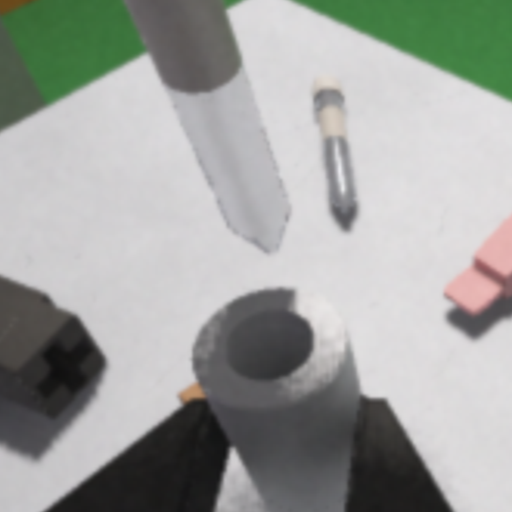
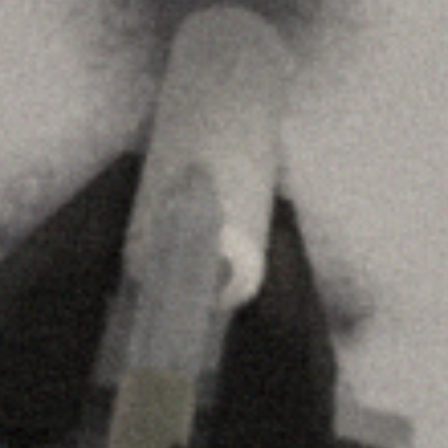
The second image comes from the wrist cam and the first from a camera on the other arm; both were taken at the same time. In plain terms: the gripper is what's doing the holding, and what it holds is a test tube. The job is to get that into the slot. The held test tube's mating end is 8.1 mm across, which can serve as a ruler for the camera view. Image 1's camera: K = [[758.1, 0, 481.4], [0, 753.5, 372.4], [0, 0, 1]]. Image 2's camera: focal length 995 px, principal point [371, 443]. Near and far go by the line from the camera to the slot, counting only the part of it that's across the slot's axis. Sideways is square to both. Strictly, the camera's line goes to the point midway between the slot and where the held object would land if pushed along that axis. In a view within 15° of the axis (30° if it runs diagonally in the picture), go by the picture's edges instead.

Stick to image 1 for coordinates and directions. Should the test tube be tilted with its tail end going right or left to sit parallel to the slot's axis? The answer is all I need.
right
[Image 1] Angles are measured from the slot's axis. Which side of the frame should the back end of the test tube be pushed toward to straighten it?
Right
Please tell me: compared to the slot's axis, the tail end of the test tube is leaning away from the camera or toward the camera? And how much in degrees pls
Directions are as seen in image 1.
toward, 6 degrees
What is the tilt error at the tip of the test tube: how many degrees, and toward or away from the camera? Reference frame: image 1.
6° away from the camera
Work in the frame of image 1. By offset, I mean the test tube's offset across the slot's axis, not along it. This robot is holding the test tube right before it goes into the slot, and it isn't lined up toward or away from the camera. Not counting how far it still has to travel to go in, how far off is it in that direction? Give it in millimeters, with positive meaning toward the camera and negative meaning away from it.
-15 mm
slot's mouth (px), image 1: [270, 343]
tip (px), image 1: [271, 248]
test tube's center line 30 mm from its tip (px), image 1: [198, 60]
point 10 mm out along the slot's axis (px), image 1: [249, 289]
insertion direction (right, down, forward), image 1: [0.00, 0.57, 0.82]
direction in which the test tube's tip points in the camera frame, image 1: [-0.01, 0.47, 0.88]
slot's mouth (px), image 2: [193, 268]
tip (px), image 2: [199, 182]
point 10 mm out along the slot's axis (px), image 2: [183, 323]
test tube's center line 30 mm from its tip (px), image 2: [158, 390]
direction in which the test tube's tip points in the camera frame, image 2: [0.07, -0.89, 0.46]
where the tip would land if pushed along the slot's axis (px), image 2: [199, 180]
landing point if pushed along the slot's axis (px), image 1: [272, 249]
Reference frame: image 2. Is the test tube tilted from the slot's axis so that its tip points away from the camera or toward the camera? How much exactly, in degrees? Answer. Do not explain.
toward, 7 degrees
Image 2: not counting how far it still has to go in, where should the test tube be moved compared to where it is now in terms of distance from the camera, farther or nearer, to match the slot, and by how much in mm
farther, 16 mm
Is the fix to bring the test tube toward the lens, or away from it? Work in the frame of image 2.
Away from the lens, 16 mm.
